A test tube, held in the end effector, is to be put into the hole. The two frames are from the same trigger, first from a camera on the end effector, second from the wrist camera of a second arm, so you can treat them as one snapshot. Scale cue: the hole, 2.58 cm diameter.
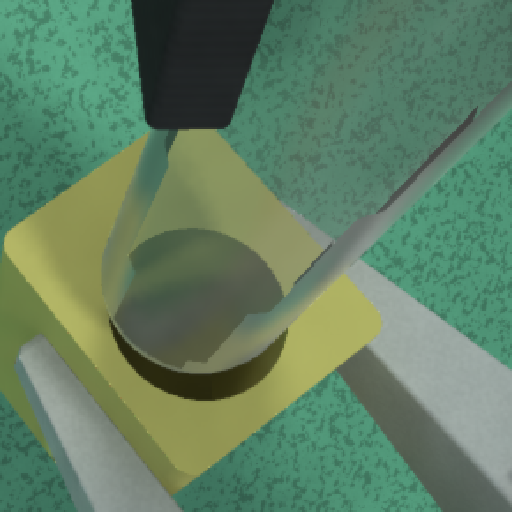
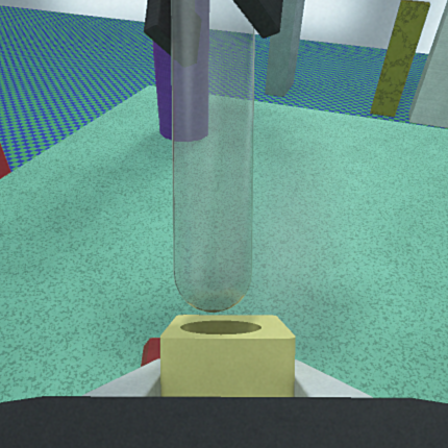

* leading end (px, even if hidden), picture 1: (180, 302)
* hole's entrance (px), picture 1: (197, 312)
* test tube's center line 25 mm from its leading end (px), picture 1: (217, 246)
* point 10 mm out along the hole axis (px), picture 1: (212, 292)
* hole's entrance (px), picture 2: (221, 326)
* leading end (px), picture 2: (212, 311)
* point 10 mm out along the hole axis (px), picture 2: (221, 295)
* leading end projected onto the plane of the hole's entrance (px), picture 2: (212, 325)
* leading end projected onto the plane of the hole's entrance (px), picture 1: (174, 311)
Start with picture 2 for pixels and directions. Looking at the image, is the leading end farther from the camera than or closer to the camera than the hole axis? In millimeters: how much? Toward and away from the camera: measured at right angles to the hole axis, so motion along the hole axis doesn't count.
2.1 mm farther
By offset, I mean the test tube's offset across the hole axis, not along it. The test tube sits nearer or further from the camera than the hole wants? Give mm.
Further, 2.1 mm.
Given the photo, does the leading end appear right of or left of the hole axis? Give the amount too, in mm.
2.6 mm left
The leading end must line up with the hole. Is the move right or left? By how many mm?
2.6 mm right
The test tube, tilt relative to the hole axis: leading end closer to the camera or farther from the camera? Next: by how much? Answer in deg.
0°
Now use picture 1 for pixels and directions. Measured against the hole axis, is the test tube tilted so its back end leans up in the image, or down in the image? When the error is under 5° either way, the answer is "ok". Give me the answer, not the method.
ok
